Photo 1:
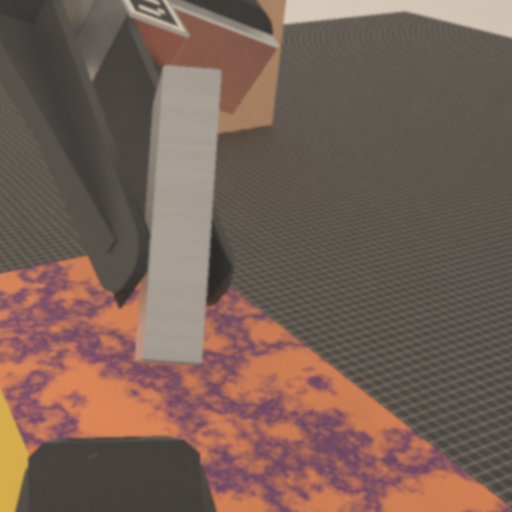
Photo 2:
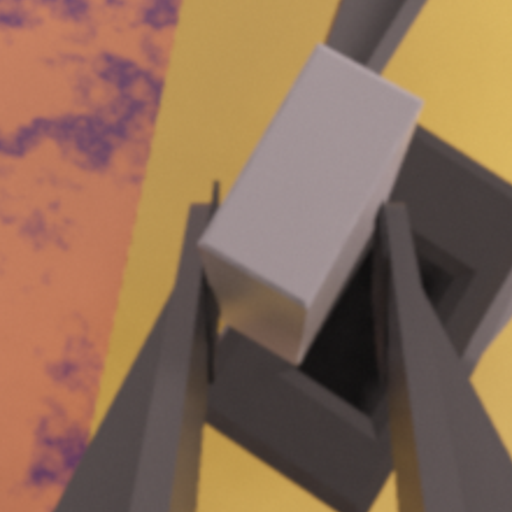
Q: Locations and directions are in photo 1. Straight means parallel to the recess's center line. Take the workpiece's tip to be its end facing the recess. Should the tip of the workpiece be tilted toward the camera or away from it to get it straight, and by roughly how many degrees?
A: Toward the camera, 3.0°
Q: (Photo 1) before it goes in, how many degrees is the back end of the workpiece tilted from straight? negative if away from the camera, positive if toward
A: +3.0°
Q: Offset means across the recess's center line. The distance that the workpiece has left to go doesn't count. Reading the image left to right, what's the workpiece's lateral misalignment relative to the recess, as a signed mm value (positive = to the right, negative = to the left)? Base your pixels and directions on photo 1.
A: +11 mm
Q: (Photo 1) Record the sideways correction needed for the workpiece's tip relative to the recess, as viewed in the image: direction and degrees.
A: Right, 5.6°
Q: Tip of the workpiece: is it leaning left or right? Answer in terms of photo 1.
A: Left.
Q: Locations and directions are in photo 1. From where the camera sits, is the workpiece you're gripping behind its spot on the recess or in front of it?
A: Behind
